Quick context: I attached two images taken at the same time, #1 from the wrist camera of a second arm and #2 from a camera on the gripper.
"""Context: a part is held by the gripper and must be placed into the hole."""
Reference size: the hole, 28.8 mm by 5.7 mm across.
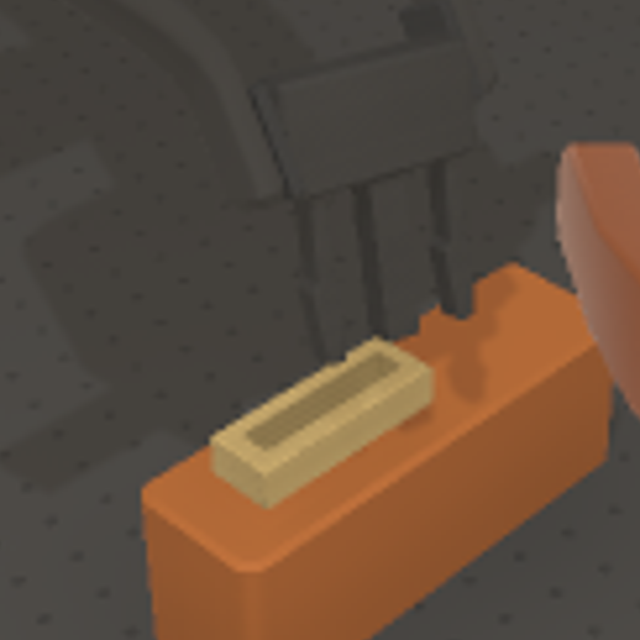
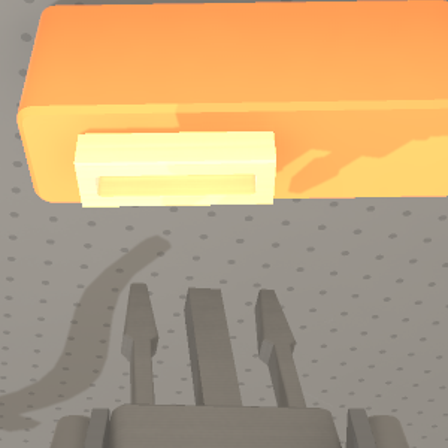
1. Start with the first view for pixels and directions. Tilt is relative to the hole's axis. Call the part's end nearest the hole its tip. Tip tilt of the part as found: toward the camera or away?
As found, the tip is tilted 14.9° toward the camera.
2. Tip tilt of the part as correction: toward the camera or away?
As correction, the tip should be tilted 14.9° away from the camera.
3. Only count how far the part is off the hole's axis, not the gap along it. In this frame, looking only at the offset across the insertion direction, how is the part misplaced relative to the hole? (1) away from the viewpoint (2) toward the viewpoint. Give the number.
2
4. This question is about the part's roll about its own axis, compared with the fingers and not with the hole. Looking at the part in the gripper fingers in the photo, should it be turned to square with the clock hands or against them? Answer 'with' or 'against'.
against
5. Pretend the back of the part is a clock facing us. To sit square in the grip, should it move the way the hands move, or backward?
It should move backward, 9.8°.
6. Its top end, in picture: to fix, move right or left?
right
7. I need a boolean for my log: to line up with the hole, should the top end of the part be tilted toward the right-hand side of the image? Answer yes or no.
yes
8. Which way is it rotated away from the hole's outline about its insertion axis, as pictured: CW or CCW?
CW
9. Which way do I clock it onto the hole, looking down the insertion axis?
Counterclockwise
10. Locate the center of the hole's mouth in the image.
(324, 399)
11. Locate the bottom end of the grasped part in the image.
(395, 335)
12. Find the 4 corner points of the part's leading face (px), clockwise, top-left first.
(312, 356), (455, 306), (475, 315), (330, 366)
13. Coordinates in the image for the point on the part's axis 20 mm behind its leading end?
(380, 207)
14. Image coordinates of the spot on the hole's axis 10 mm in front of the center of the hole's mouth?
(322, 347)
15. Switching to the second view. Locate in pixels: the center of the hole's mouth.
(176, 185)
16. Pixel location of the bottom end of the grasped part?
(201, 297)
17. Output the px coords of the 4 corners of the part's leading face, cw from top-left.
(130, 282), (275, 289), (269, 311), (127, 305)
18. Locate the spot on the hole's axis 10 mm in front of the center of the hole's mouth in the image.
(175, 231)
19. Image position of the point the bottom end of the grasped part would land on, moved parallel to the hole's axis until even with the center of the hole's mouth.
(201, 223)
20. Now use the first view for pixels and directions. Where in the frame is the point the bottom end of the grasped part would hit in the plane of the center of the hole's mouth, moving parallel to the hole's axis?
(395, 419)
